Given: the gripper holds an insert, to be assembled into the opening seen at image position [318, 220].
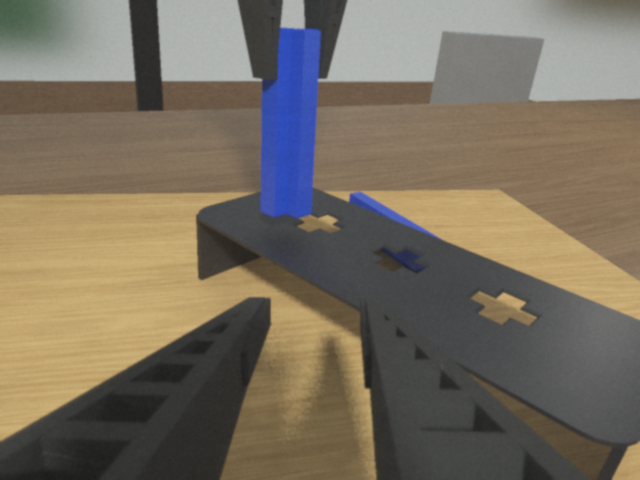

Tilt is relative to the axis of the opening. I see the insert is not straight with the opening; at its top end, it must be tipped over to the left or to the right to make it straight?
It must be tipped to the right.
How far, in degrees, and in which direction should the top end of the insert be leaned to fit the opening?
2° to the right
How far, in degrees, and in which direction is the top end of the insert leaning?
2° to the left
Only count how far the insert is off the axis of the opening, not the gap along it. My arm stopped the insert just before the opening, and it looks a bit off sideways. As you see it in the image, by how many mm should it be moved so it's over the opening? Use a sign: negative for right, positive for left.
-15.1 mm
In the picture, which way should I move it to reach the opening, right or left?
right
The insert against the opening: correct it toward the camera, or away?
away
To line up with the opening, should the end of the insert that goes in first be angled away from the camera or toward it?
away
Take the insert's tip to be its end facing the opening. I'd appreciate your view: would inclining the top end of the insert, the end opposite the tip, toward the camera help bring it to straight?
Yes
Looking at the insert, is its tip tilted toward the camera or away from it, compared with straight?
toward
